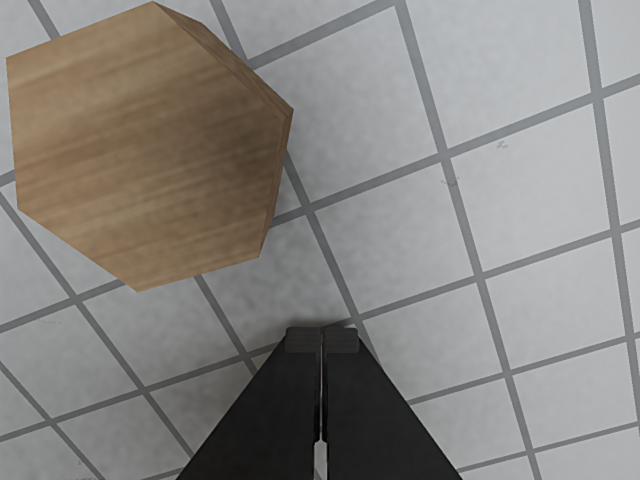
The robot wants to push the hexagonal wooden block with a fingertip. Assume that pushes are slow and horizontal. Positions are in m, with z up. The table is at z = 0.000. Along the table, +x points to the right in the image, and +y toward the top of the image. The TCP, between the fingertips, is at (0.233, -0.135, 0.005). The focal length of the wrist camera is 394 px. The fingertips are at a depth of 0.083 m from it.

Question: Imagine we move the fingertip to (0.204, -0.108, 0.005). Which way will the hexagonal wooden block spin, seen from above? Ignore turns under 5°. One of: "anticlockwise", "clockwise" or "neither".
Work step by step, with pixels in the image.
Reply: The push goes from (321, 344) to (168, 224).
In the image, it goes mostly left.
The center of mass is at (170, 153). Projected to the push's height, it's at (180, 148).
The push's line passes below the center of mass.
Pushing left, below the center of mass, turns it clockwise.
Answer: clockwise
